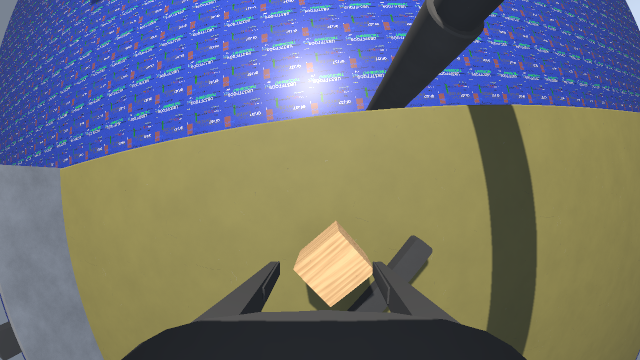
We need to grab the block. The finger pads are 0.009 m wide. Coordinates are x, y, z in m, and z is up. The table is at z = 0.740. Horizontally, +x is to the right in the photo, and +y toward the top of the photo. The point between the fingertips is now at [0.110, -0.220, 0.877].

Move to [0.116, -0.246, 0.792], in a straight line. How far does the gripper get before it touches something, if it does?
About 0.076 m

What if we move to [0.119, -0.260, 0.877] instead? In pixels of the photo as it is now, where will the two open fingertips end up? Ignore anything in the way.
[295, 323] and [382, 322]

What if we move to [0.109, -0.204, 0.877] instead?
[276, 242] and [370, 242]

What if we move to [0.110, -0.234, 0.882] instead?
[279, 291] and [372, 292]

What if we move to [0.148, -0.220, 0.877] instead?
[341, 269] and [429, 265]
